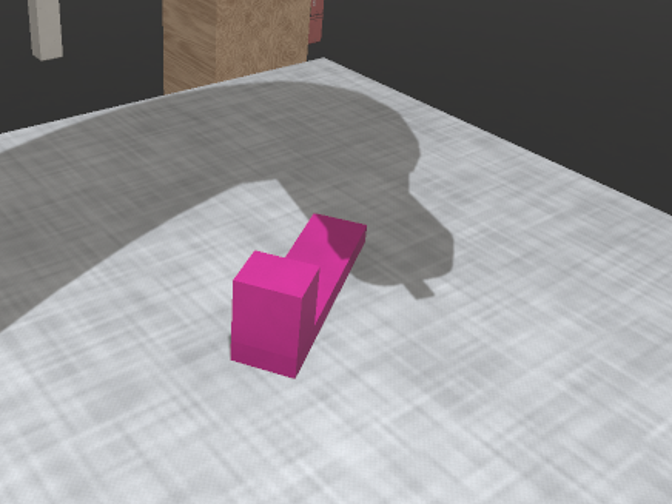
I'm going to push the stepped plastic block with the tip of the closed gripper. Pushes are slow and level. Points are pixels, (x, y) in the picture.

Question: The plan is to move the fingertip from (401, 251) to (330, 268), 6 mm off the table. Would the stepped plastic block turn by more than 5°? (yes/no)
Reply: yes
